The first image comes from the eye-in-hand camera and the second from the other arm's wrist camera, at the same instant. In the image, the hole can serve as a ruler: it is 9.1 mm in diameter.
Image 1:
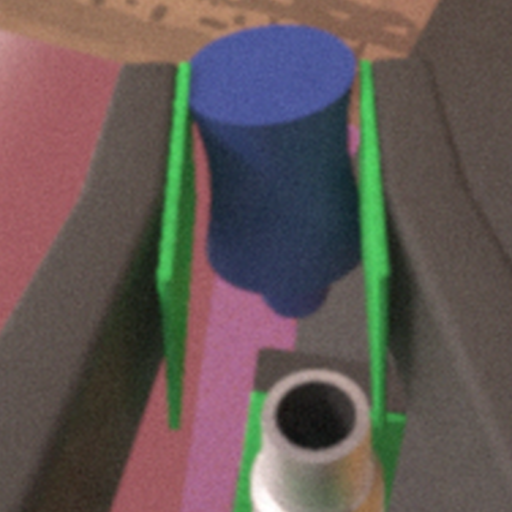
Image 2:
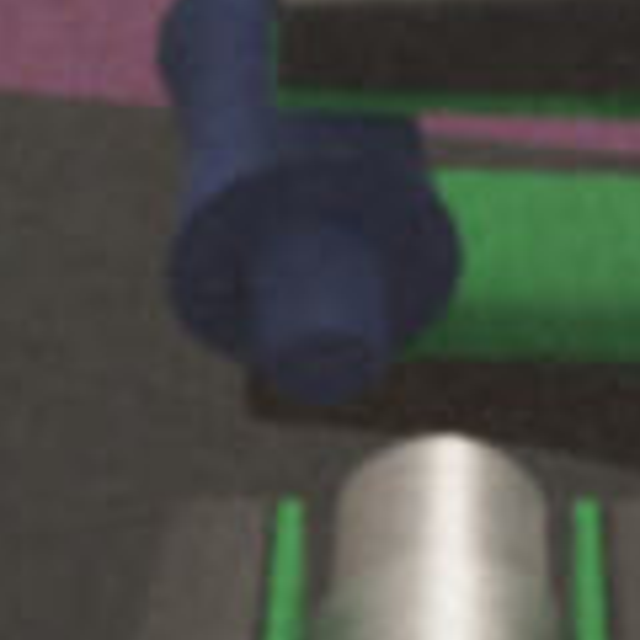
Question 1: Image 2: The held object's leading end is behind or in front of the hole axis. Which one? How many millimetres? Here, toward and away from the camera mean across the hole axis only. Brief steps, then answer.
Image 2: tip at [326, 367], hole at [440, 518]
Image 1: tip at [296, 298], hole at [315, 415]
Let g be the gap along the axis, d the offset away from image 2's camera, and s the offset to the right in image 2
s ≈ -7.0 mm
In image 2 it looks 8.6 mm out along the axis: 0.69 g - 0.72 d - 0.02 s = 8.6
In image 1 it looks -1.7 mm across the axis (right is positive): 1.0 d - 0.06 s = -1.7
Solving: g = 10.0 mm, d = -2.1 mm
Answer: in front, 2.1 mm

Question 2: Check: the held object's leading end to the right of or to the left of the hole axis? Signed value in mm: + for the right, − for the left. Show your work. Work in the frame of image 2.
Tip at [326, 367], hole at [440, 518]
Gap along the axis ≈ 10.0 mm
Pushed straight in, it lands at [318, 485]
Its miss has a component of 123.4 px to the left
Scale that way ≈ 17.58 px/mm
Offset = 123.4 / 17.58 = 7.0 mm
Answer: -7.0

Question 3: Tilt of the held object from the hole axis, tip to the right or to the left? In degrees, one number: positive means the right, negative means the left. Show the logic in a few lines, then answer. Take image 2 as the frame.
Tip at [326, 367]
20 mm back along its center line: [302, 141]
If it were straight, that would be at [339, 162]
The difference has a component of 37.9 px to the left
At about 15.43 px/mm, that's 37.9 / 15.43 = 2.5 mm
Its tail end leans asin(2.5 / 20) = 7° that way, so its tip points to the right
Answer: 7

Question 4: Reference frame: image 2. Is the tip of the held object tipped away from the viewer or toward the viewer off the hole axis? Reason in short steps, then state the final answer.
Tip at [326, 367]
20 mm back along its center line: [302, 141]
If it were straight, that would be at [339, 162]
The difference has a component of 21.1 px toward the viewer
At about 12.37 px/mm, that's 21.1 / 12.37 = 1.7 mm
Its tail end leans asin(1.7 / 20) = 5° that way, so its tip points away from the viewer
Answer: away
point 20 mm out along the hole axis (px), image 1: [312, 283]
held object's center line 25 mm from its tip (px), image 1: [272, 107]
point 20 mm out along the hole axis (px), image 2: [444, 291]
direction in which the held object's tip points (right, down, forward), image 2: [0.12, 0.58, -0.81]
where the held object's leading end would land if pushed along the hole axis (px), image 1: [298, 361]

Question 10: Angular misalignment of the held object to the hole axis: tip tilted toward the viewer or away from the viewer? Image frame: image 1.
toward
